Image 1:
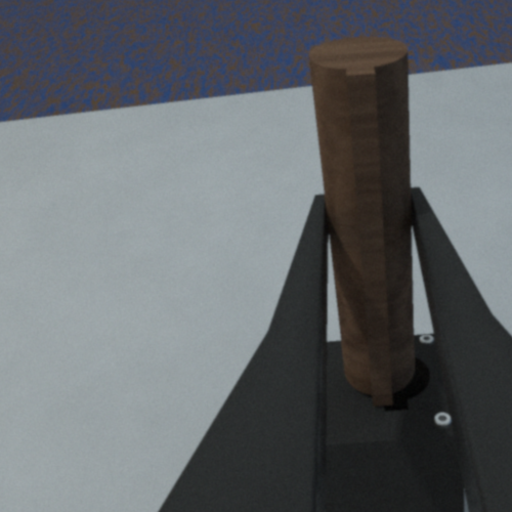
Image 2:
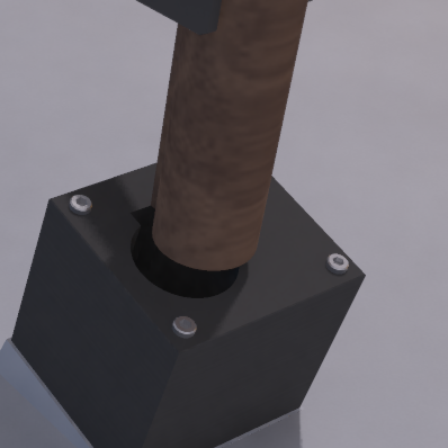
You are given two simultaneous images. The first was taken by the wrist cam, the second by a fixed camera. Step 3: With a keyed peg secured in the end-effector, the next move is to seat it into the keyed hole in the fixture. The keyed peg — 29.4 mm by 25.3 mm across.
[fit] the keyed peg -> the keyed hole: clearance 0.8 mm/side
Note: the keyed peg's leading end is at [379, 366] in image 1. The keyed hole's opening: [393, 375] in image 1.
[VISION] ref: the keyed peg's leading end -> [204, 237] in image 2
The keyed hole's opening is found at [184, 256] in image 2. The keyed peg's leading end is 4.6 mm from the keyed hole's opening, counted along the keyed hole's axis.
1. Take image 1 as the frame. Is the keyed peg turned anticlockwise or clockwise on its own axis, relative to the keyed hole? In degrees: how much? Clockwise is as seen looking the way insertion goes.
Anticlockwise, 1°
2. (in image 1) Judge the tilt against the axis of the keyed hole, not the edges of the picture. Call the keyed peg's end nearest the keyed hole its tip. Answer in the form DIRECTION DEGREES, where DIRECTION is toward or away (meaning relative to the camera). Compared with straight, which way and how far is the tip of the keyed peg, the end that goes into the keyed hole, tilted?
away 10
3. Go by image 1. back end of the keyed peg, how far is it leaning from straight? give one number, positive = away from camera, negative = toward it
-10°
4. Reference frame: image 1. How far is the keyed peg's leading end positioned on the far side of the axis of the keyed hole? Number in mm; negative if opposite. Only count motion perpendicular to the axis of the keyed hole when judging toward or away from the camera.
-0.1
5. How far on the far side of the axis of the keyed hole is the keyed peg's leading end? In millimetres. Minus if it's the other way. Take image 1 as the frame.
-0.1
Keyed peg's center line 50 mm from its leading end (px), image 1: [371, 256]
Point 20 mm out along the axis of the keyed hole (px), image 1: [389, 329]
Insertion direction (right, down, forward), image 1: [0.08, 0.93, 0.36]
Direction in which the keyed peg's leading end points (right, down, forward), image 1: [0.06, 0.85, 0.52]
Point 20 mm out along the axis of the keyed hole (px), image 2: [206, 197]
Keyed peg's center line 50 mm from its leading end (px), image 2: [237, 56]
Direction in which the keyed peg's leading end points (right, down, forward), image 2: [-0.10, 0.76, 0.64]
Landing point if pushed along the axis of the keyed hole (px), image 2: [199, 250]
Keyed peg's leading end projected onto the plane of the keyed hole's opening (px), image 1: [380, 376]
